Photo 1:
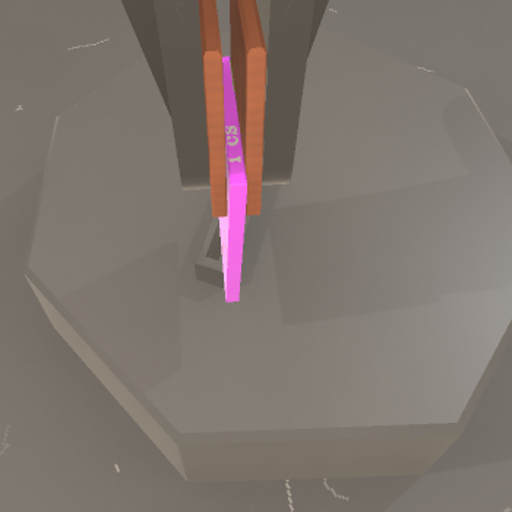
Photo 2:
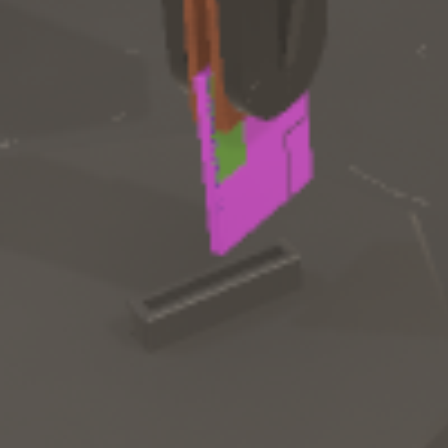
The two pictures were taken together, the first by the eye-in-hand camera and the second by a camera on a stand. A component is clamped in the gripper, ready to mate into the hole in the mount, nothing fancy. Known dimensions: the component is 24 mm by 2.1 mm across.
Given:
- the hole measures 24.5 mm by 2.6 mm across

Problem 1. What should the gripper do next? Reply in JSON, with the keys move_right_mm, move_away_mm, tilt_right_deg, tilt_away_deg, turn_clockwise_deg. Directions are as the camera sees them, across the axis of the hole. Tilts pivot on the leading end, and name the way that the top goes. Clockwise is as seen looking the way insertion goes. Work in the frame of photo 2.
{"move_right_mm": -8.1, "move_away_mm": -7.1, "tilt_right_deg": 1, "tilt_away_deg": -2, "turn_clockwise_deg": 22}

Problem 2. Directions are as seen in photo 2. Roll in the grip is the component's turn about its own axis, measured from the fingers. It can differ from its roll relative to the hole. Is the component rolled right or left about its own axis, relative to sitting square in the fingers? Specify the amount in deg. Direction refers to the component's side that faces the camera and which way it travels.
0°
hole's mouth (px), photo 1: (231, 205)
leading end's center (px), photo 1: (226, 236)
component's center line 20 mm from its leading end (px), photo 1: (228, 166)
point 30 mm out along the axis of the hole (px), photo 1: (229, 98)
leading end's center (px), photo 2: (262, 215)
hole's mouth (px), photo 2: (215, 277)
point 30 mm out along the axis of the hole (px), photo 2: (203, 120)
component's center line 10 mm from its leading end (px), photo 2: (258, 162)
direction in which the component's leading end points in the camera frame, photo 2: [0.06, 0.87, 0.50]
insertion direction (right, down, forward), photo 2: [0.05, 0.85, 0.53]
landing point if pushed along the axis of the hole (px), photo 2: (264, 245)
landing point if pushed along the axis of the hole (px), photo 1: (226, 254)
